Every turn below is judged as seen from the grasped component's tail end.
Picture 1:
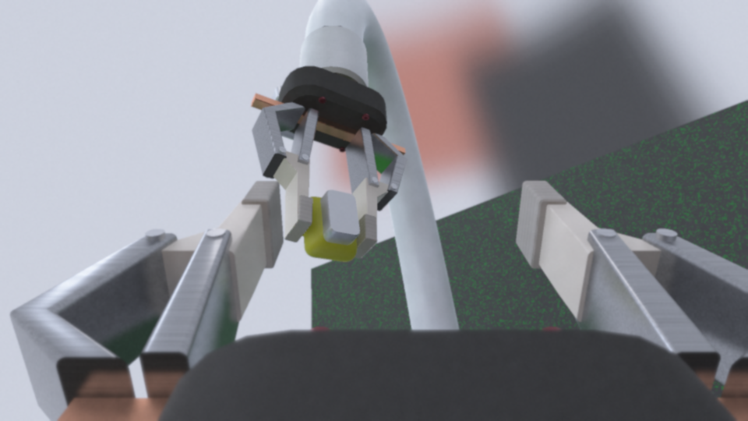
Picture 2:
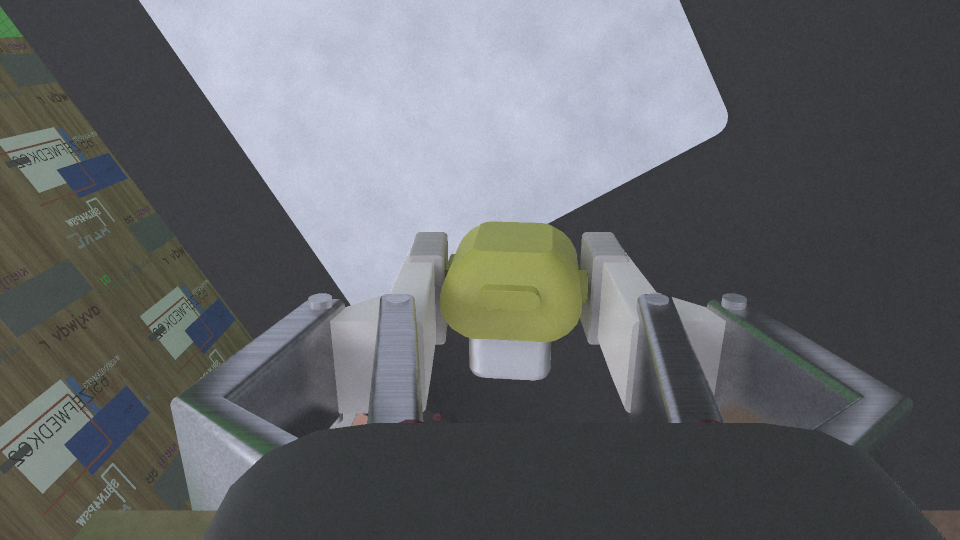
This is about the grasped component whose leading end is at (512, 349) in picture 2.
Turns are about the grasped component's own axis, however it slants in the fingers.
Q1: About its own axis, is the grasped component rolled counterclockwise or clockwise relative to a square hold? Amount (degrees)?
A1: Clockwise, 6 degrees

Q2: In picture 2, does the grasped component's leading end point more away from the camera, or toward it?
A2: Away
